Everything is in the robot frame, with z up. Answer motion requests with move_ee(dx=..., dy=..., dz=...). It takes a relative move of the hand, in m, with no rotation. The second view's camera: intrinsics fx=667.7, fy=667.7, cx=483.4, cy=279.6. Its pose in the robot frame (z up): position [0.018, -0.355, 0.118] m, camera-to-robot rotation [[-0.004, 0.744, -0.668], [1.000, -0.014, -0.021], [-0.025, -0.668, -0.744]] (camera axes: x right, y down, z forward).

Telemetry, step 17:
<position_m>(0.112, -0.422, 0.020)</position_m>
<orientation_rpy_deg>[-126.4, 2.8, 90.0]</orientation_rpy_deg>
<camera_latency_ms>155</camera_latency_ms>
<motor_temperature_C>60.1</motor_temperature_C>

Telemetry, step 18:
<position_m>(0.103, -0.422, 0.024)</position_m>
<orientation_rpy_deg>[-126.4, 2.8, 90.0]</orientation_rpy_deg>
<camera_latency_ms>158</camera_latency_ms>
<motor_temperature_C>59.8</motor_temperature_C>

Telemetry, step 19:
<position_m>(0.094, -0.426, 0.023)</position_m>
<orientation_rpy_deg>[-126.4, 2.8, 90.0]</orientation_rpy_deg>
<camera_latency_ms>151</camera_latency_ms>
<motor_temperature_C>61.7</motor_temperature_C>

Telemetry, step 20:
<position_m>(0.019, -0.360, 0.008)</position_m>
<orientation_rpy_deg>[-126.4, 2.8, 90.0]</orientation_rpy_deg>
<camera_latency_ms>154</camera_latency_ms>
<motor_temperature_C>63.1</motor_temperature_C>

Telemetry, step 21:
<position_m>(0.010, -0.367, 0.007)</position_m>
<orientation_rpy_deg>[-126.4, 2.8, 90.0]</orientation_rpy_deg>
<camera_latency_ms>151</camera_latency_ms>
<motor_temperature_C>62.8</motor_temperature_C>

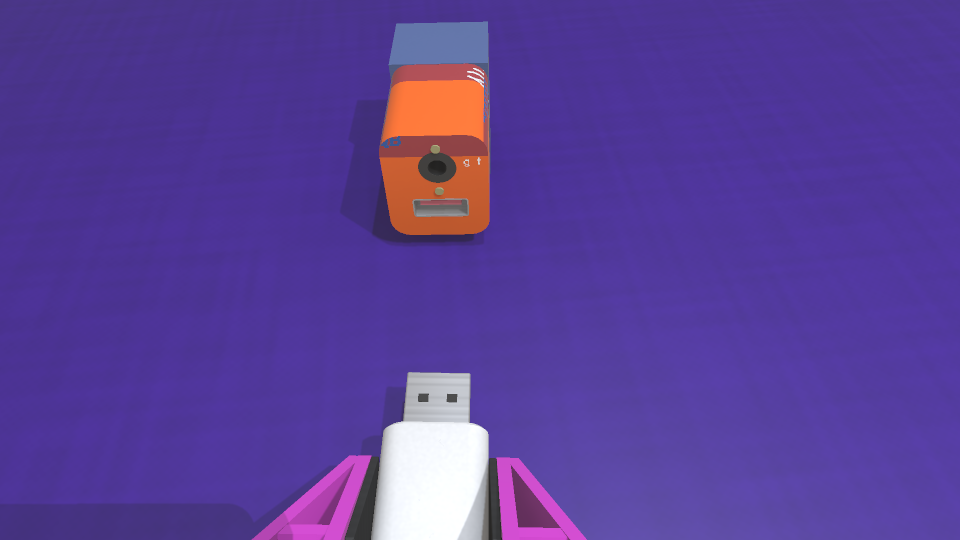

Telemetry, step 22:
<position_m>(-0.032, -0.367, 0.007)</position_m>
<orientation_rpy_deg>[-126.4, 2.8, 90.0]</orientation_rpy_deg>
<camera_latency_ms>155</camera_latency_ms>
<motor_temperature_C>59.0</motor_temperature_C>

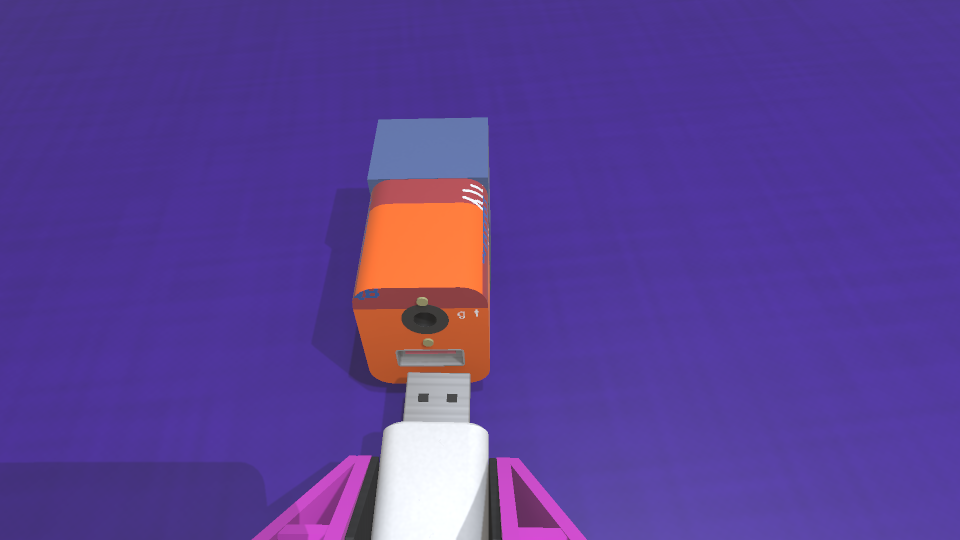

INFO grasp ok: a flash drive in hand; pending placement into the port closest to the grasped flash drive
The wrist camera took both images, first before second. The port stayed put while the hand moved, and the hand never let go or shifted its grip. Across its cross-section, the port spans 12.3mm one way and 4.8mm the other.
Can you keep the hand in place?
move_ee(dx=0.000, dy=0.000, dz=0.000)

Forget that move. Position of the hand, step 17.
(0.112, -0.422, 0.020)
